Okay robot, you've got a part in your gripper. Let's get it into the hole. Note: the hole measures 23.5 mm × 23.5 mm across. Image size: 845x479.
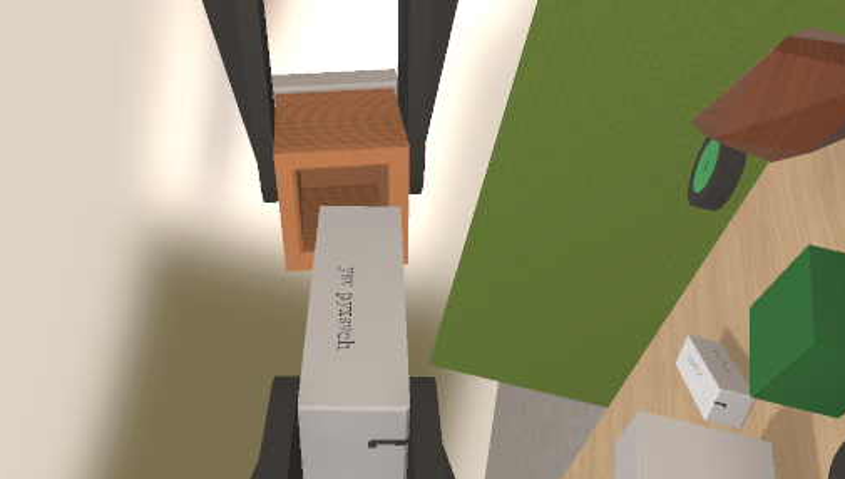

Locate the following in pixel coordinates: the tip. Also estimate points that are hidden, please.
(360, 240)
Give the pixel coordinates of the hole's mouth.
(344, 212)
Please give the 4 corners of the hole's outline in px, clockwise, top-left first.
(296, 172), (389, 167), (389, 249), (303, 254)
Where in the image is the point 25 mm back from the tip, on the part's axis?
(358, 298)
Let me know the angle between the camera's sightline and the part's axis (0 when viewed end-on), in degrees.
30°
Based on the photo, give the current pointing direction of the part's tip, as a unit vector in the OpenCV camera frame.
[0.01, -0.67, 0.74]
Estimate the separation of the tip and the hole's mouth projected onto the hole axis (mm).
16 mm
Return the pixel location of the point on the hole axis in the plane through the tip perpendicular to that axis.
(348, 243)
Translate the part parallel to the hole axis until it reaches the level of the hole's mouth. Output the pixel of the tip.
(356, 209)
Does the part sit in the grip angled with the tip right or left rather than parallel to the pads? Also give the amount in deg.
0°
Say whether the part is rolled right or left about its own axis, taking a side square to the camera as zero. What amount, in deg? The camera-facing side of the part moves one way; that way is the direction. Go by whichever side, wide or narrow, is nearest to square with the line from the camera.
left, 2°
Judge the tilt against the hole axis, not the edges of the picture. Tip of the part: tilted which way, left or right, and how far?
5° to the right
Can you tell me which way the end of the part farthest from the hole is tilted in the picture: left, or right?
Left
